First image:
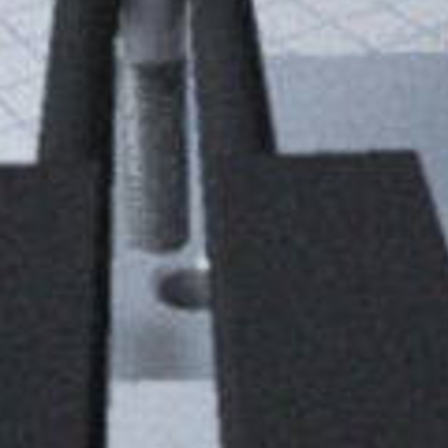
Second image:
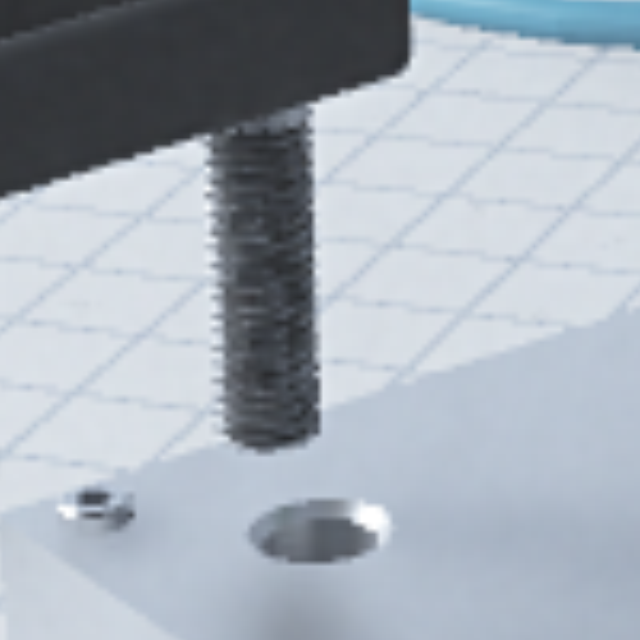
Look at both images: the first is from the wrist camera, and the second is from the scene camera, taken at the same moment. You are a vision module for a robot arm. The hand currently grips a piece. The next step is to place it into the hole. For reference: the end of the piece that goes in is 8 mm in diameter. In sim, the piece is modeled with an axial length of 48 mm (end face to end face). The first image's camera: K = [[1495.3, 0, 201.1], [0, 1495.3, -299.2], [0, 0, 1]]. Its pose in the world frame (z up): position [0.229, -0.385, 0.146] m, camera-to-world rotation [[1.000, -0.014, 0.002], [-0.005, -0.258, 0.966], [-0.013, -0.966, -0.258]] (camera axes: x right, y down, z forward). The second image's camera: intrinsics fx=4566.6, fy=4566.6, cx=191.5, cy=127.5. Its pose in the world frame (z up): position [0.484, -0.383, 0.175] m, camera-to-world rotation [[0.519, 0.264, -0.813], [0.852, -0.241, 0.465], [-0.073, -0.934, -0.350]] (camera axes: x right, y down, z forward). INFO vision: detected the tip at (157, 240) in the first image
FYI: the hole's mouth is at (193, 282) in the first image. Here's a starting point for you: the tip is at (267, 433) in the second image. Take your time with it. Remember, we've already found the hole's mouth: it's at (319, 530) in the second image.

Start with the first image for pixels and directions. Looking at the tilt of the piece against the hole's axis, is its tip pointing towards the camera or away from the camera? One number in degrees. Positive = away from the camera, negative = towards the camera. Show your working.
If it were straight, the piece would be seen about 55° from end-on
It's seen about 58° from end-on
Its top leans 58 - 55 = 3° away from the camera, so its tip points towards the camera
Answer: -3
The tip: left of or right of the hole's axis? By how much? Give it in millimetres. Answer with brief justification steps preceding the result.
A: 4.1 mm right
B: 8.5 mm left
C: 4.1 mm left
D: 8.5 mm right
Tip at (157, 240), hole at (193, 282)
Gap along the axis ≈ 6.8 mm
Pushed straight in, it lands at (158, 290)
Its miss has a component of 34.4 px left
Scale that way ≈ 8.3 px/mm
Offset = 34.4 / 8.3 = 4.1 mm
Answer: C
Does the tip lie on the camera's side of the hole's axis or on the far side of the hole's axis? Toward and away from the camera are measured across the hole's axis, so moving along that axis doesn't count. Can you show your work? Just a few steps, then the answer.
The first image: tip at (157, 240), hole at (193, 282)
The second image: tip at (267, 433), hole at (319, 530)
Let g be the gap along the axis, d the offset away from the first image's camera, and s the offset to the right in the first image
s ≈ -4.1 mm
In the first image it looks 4.7 mm out along the axis: 0.81 g + 0.59 d + 0.01 s = 4.7
In the second image it looks -3.3 mm across the axis (right is positive): 0.84 d + 0.54 s = -3.3
Solving: g = 6.8 mm, d = -1.3 mm
Answer: camera's side
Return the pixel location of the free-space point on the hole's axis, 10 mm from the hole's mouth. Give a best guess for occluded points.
(191, 209)
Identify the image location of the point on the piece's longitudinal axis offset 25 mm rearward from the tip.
(154, 46)
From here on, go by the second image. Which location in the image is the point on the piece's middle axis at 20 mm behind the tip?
(259, 175)
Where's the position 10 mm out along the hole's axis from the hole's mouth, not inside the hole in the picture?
(311, 405)
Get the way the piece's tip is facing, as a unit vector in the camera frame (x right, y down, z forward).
[0.04, 0.94, 0.33]
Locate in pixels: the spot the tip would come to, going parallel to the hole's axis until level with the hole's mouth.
(274, 517)
